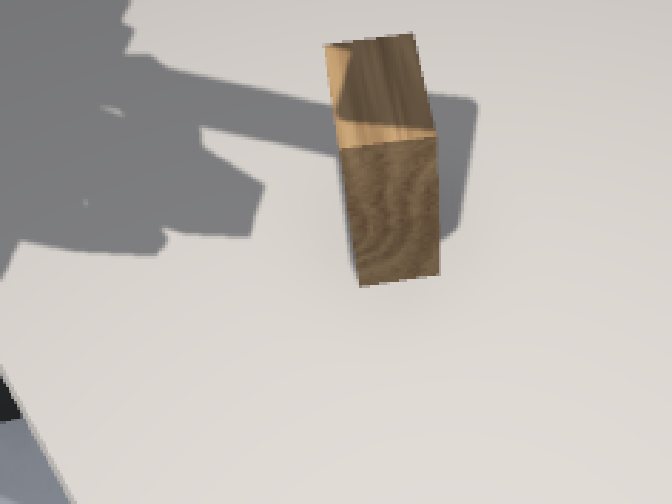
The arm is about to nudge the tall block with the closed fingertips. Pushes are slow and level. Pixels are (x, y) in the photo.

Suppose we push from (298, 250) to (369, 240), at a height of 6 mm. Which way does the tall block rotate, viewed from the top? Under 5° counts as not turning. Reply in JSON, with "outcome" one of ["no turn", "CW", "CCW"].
{"outcome": "CCW"}
